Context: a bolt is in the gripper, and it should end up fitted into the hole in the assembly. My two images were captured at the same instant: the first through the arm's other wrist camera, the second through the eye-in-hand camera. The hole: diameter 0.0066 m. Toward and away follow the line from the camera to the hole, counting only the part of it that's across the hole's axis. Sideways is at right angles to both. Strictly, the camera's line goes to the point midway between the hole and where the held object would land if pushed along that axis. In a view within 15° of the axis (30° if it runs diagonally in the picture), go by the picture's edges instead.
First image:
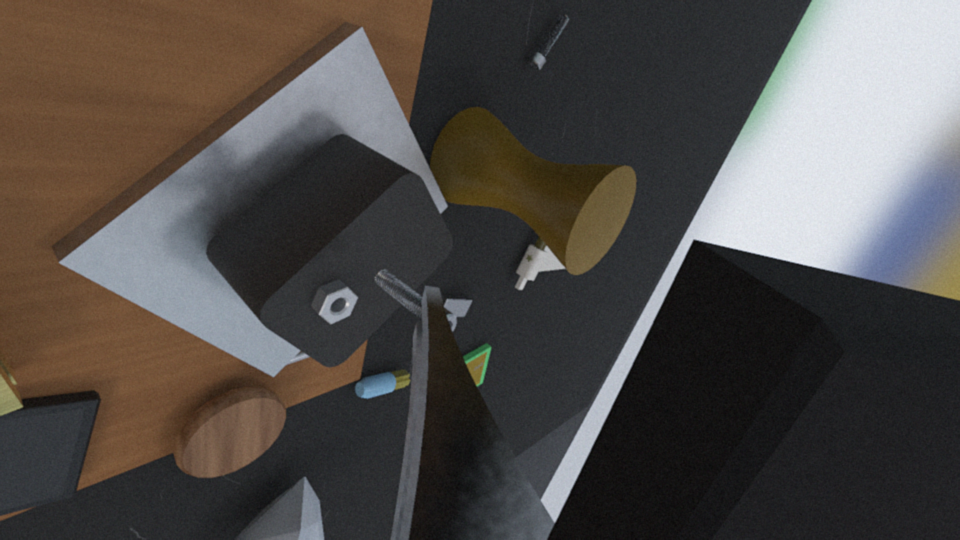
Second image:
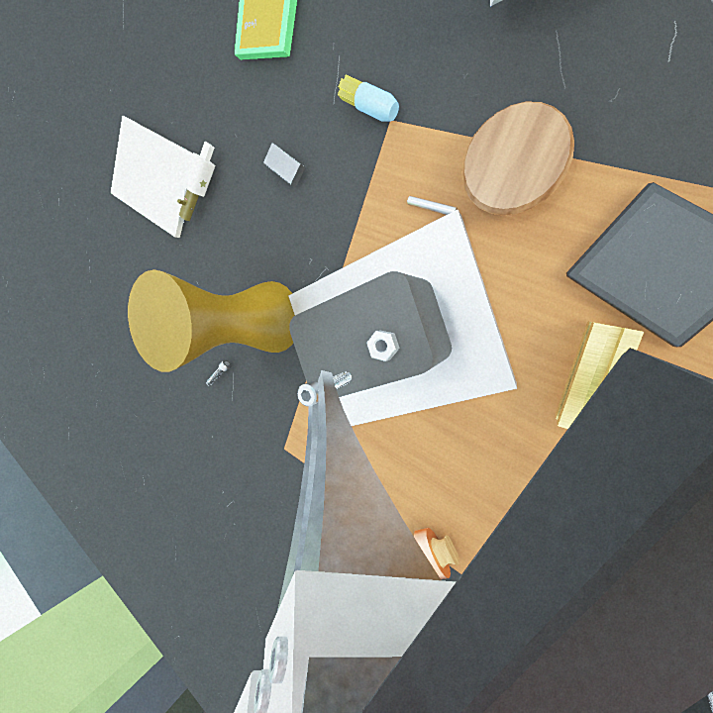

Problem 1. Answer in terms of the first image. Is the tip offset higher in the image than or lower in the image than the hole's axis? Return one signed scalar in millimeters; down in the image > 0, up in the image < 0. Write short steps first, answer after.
Tip at [381, 276], hole at [339, 306]
Gap along the axis ≈ 12.6 mm
Pushed straight in, it lands at [361, 259]
Its miss has a component of 49.1 px up in the image
Scale that way ≈ 2.78 px/mm
Offset = 49.1 / 2.78 = 17.7 mm
Final answer: -17.7
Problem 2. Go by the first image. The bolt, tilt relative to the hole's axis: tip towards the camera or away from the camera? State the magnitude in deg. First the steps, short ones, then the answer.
If it were straight, the bolt would be seen about 48° from end-on
It's seen about 47° from end-on
Its rear end leans 48 - 47 = 1° towards the camera, so its tip points away from the camera
Final answer: 1° away
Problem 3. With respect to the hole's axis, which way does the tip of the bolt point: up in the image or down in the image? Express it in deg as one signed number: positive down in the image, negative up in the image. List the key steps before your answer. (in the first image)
Tip at [381, 276]
20 mm back along its center line: [417, 304]
If it were straight, that would be at [417, 306]
The difference has a component of 0.5 px up in the image
At about 3.1 px/mm, that's 0.5 / 3.1 = 0.2 mm
Its rear end leans asin(0.2 / 20) = 1° that way, so its tip points down in the image
Final answer: +1
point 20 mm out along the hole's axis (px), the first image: [370, 335]
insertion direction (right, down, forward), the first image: [-0.71, -0.48, 0.52]
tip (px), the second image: [346, 377]
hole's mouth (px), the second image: [380, 346]
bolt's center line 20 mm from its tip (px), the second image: [324, 387]
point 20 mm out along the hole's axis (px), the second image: [363, 350]
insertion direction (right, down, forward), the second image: [0.45, -0.15, 0.88]
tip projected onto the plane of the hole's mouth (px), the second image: [358, 373]
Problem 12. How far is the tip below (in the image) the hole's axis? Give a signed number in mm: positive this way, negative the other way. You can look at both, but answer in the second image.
+9.5
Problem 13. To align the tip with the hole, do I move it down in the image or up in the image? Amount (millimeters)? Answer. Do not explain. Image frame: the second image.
9.5 mm up
